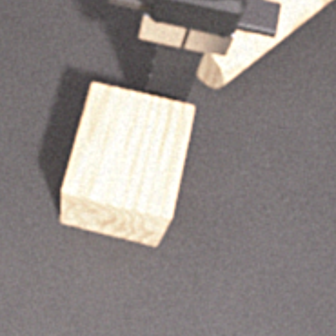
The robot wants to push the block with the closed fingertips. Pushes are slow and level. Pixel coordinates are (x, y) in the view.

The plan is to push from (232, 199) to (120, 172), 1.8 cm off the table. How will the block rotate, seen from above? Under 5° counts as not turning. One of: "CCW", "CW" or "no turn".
no turn
